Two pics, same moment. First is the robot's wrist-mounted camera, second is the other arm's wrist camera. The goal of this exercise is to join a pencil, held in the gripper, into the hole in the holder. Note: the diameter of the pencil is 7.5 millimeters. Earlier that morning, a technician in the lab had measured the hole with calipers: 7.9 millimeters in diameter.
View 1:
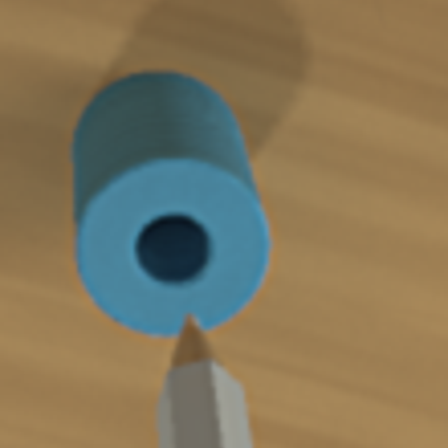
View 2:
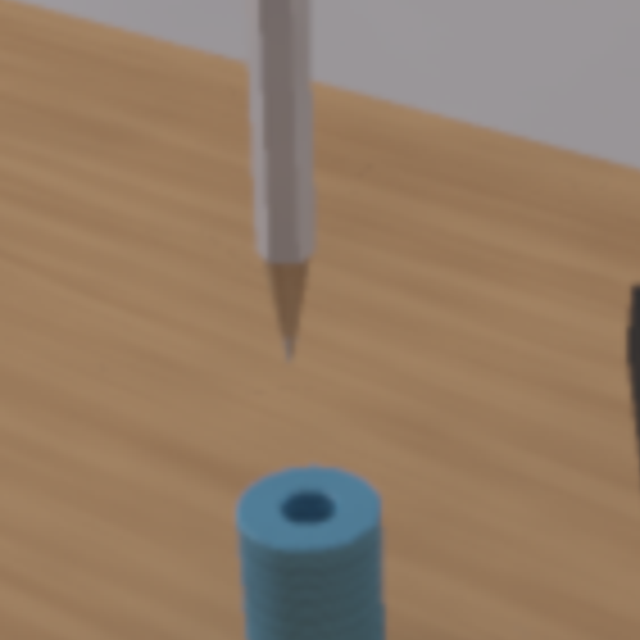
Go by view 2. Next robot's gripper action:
Move the pencil 1.4 mm to the right and 3.6 mm further from the camera. Then push it straight in.
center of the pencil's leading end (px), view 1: (189, 316)
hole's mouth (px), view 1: (173, 250)
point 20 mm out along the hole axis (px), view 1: (185, 329)
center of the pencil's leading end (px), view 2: (289, 360)
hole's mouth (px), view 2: (308, 505)
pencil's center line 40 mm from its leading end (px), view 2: (279, 67)
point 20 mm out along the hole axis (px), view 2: (302, 383)
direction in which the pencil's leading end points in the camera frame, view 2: [-0.02, 0.85, 0.53]
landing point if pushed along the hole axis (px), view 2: (299, 521)
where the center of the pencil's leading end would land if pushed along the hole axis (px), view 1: (173, 215)
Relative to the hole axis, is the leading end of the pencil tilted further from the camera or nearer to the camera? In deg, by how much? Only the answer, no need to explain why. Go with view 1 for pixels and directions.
nearer, 1°
